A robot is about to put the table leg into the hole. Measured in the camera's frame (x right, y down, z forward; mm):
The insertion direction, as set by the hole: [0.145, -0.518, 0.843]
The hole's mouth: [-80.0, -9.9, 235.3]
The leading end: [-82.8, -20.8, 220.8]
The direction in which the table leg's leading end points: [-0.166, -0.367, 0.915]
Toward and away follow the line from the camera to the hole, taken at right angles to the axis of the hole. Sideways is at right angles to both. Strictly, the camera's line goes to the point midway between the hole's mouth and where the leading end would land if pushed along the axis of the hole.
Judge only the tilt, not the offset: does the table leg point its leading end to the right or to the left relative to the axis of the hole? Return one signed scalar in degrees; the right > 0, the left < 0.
-5
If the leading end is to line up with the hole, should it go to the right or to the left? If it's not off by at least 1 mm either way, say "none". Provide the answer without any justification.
right
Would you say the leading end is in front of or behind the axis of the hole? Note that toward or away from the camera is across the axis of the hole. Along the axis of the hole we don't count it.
in front
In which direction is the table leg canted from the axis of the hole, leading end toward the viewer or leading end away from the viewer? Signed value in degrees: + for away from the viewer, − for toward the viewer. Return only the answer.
+20
